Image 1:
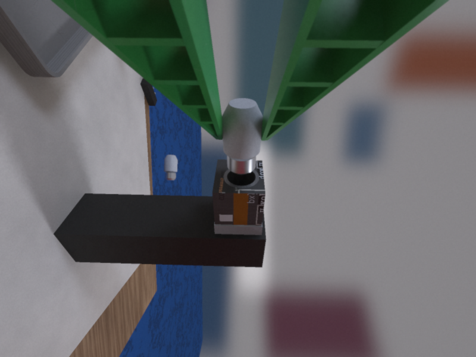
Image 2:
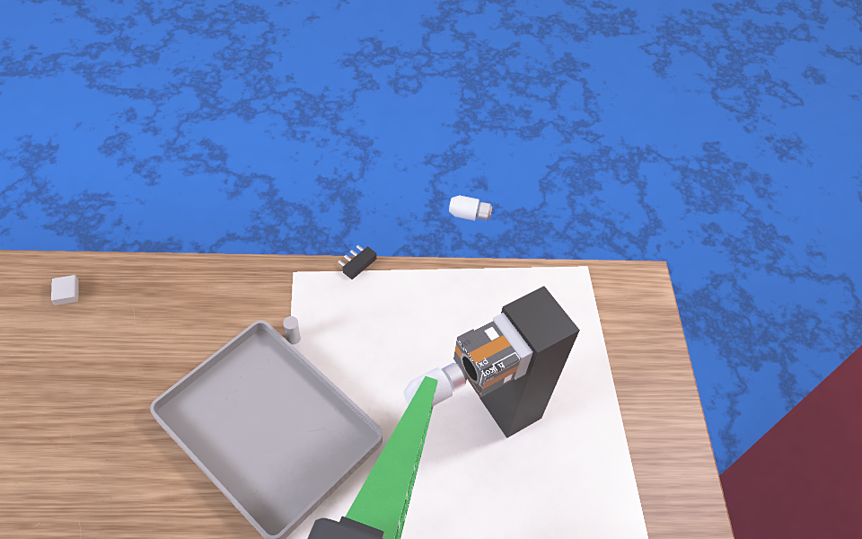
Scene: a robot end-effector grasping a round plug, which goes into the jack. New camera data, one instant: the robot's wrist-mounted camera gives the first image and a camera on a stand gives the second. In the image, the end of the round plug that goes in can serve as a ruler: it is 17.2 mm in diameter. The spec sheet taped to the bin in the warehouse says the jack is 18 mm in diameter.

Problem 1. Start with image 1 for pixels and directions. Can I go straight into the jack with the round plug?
Yes. It's lined up and straight, so slide it straight in.
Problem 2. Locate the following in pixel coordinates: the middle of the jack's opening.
(241, 176)
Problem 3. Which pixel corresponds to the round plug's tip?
(241, 168)
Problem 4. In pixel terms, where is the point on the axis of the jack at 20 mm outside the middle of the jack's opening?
(242, 149)
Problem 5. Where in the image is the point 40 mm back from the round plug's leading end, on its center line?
(242, 104)
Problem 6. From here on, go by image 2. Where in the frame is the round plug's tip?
(461, 372)
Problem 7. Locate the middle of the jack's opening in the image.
(469, 368)
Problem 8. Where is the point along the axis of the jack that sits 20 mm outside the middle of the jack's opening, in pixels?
(444, 381)
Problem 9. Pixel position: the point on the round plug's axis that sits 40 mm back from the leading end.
(409, 399)
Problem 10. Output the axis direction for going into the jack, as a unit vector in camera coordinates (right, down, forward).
[0.86, -0.40, 0.33]
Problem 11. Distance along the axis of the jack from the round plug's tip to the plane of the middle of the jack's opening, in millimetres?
6.1 mm
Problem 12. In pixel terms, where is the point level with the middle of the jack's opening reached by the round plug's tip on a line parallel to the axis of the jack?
(469, 368)
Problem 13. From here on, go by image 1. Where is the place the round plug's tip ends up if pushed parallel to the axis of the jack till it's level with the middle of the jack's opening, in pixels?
(241, 176)
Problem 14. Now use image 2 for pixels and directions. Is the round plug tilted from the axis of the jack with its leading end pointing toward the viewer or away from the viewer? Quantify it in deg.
0°
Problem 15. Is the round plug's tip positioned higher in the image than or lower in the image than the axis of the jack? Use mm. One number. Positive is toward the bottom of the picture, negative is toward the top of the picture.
-0.1
